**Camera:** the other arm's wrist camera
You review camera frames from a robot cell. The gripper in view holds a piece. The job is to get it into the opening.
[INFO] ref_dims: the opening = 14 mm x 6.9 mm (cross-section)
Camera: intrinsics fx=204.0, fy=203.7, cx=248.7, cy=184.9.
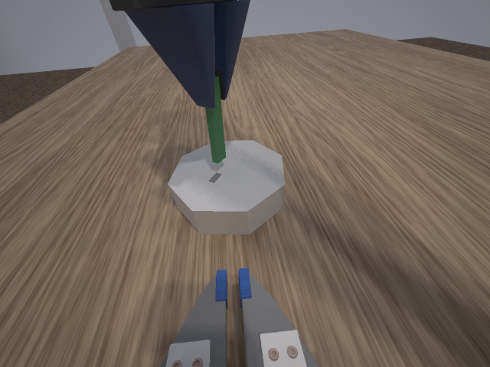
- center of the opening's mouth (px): (215, 177)
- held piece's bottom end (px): (219, 159)
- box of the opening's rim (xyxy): [208, 172, 222, 183]
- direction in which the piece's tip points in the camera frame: [0.01, 0.79, 0.61]
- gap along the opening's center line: 14 mm
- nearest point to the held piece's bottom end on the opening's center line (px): (212, 166)
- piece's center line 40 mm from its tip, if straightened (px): (212, 120)
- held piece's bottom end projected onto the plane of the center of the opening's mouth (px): (221, 170)
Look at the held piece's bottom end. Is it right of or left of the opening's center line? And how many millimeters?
right, 7 mm
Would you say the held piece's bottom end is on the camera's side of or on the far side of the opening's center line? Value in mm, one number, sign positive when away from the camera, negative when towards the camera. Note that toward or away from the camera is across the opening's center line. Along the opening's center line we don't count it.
+9
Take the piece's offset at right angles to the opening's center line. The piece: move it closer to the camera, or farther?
Closer
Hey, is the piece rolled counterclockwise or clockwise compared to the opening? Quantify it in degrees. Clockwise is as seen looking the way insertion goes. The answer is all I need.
clockwise, 4 degrees
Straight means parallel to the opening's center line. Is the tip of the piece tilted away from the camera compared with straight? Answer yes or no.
no
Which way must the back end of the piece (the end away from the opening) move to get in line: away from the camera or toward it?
Toward it
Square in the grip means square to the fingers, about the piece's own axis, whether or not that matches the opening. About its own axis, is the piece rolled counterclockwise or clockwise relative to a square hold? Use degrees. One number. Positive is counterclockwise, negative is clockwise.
-5
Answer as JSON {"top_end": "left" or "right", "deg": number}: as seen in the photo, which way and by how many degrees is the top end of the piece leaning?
{"top_end": "right", "deg": 3}
